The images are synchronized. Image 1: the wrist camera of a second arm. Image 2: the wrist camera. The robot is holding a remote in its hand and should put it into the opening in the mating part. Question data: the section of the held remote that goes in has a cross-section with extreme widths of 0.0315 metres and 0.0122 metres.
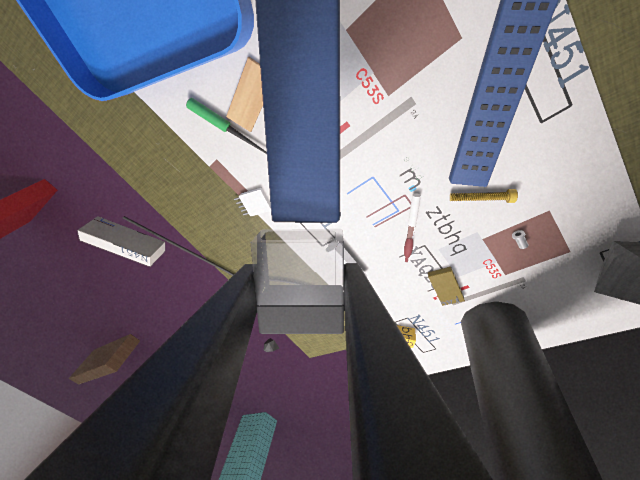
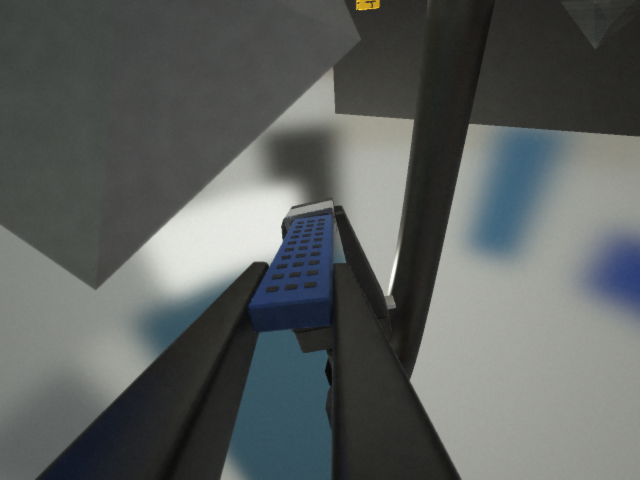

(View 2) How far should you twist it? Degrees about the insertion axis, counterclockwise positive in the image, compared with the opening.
+5
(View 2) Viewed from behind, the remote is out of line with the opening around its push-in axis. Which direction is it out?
Clockwise
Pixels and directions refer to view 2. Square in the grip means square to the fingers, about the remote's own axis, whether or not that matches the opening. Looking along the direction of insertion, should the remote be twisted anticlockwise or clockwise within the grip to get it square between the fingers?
clockwise
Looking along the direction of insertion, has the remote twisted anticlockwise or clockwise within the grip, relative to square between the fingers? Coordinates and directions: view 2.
anticlockwise
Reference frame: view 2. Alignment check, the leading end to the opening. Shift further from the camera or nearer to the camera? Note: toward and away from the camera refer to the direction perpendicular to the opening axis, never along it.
Further
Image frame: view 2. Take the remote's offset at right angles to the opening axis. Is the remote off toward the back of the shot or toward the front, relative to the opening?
Toward the front
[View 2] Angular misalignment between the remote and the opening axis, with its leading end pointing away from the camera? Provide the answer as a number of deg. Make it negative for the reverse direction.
0
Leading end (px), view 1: (306, 220)
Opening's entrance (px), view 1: (299, 235)
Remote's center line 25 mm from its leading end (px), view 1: (304, 165)
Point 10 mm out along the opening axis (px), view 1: (298, 214)
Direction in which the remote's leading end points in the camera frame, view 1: [0.02, 0.95, 0.30]
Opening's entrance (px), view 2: (310, 225)
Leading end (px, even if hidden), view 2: (313, 223)
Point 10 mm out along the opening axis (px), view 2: (309, 228)
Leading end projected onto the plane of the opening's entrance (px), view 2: (314, 221)
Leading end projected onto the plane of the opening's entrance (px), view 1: (307, 233)
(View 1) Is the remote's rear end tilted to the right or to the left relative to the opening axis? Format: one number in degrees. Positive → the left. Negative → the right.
0
